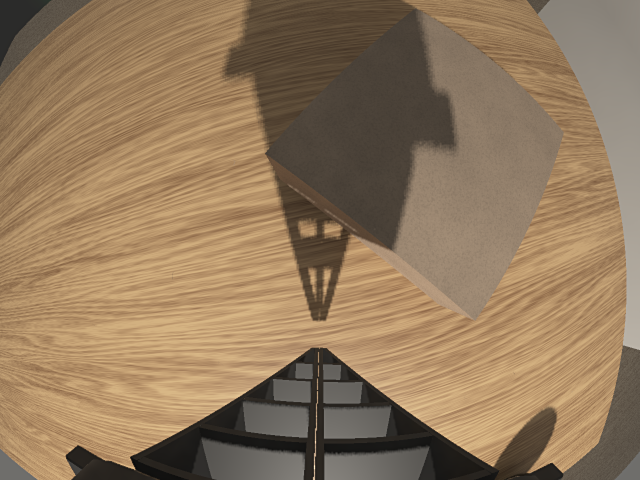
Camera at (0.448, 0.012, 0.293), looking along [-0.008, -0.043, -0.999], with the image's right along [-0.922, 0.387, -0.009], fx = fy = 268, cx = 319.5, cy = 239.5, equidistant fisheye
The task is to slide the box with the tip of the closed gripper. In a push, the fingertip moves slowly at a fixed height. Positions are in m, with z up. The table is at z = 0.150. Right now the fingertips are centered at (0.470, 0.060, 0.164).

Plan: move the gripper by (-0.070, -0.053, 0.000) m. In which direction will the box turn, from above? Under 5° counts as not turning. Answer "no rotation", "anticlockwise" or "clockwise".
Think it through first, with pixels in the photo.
The push goes from (318, 355) to (406, 205).
In the photo, it goes mostly up.
The center of mass is at (439, 145). Projected to the push's height, it's at (434, 150).
The push's line passes through the center of mass.
Pushing up, through the center of mass, slides it with almost no turn.
Answer: no rotation

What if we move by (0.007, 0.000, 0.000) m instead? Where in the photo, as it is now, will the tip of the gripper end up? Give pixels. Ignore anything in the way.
(306, 360)

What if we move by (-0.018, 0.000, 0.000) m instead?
(352, 341)
